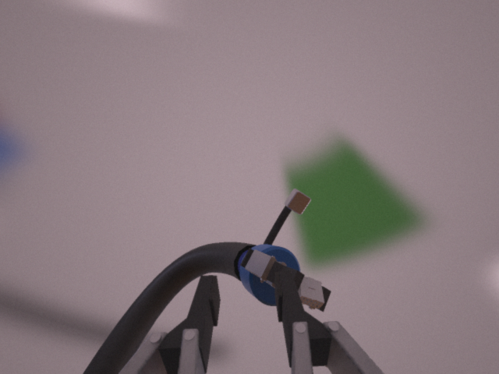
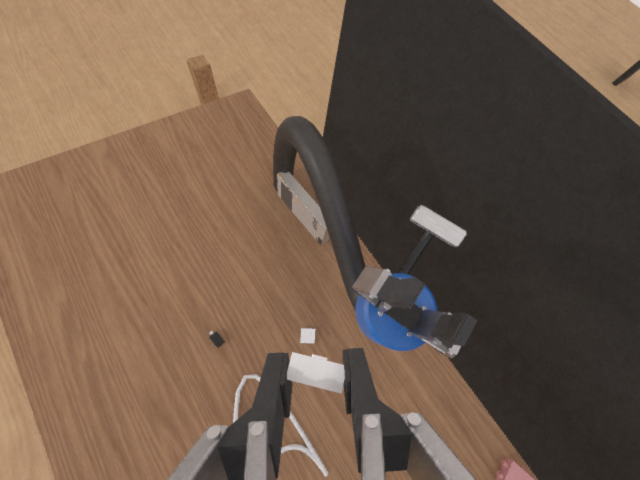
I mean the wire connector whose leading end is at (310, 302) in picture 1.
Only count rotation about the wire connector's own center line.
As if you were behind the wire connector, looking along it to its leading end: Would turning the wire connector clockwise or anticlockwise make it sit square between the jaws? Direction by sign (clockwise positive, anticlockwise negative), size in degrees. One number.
-16

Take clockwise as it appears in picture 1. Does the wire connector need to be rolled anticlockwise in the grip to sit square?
no
